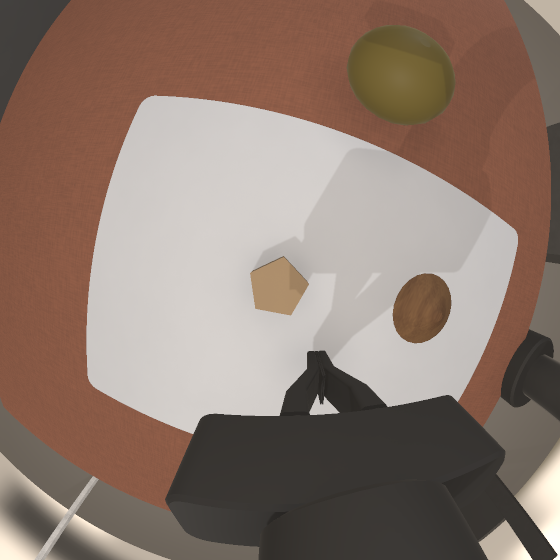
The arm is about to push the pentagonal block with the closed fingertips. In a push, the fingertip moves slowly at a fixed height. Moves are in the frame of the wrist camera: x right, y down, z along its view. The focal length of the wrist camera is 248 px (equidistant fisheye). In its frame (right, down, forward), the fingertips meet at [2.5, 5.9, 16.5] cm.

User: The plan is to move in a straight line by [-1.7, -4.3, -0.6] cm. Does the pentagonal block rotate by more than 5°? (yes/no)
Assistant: no
